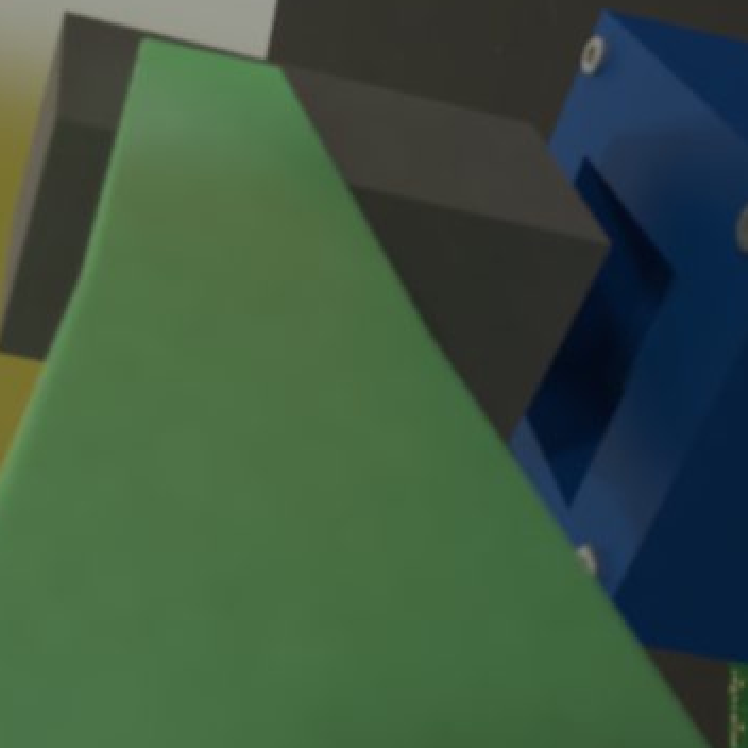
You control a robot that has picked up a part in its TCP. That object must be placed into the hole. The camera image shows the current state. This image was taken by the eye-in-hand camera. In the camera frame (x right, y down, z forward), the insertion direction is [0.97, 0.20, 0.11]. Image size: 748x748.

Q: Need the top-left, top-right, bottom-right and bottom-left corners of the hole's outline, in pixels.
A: x=585, y=153, x=680, y=277, x=568, y=511, x=499, y=359

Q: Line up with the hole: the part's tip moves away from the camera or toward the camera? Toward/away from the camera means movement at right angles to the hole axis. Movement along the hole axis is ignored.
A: away

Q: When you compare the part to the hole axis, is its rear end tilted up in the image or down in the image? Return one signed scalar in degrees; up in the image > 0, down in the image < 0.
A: 1

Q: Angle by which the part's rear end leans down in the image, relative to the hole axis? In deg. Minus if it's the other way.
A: -1

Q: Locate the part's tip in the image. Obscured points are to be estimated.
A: x=518, y=282

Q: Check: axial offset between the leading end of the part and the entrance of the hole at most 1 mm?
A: no

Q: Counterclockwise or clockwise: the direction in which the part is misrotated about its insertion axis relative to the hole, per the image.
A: clockwise

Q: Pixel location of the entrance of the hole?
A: x=577, y=324

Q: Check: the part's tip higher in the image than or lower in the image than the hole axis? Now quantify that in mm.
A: 3.8 mm higher

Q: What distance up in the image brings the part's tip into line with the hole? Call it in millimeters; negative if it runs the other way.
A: -3.8

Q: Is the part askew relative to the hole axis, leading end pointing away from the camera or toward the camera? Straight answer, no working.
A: away

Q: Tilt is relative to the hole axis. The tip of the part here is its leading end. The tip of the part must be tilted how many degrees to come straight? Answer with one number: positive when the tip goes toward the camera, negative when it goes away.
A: +2°

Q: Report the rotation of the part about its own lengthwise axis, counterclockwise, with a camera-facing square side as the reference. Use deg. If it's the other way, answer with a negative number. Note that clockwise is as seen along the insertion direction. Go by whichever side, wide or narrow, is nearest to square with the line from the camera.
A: -28

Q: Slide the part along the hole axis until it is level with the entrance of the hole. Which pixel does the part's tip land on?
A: x=588, y=297

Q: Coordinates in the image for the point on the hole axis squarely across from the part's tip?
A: x=507, y=310

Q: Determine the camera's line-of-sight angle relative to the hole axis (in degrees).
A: 65

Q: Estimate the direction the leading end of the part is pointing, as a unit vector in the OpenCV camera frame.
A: [0.97, 0.21, 0.15]
